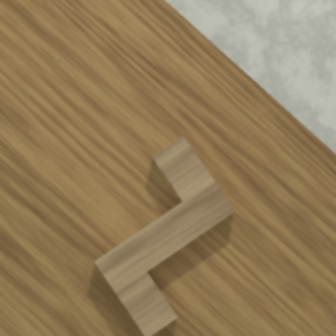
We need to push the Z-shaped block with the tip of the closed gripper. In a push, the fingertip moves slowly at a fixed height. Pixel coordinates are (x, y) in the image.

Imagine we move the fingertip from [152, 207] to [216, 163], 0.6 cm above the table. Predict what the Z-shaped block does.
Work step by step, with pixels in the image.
In the image, it goes mostly right.
The center of mass is at [164, 236].
The push's line passes above the center of mass.
Pushing right, above the center of mass, turns it clockwise.
Answer: It slides, and turns clockwise by about 15° (seen from above).
